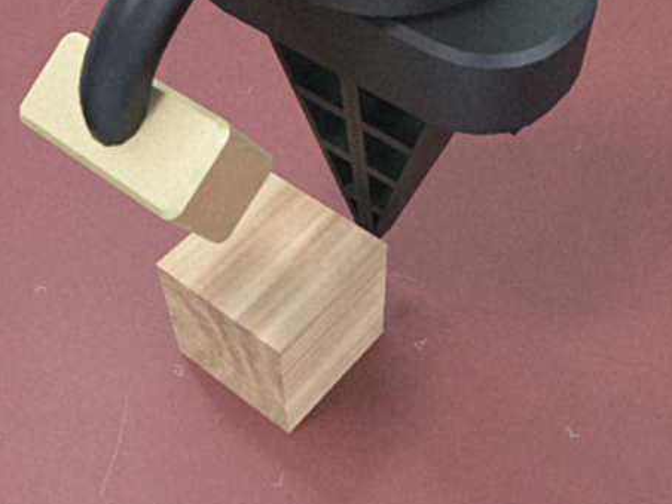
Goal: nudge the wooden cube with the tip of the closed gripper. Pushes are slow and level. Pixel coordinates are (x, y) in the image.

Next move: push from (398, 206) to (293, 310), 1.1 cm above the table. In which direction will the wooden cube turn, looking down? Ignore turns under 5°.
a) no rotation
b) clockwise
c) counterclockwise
a
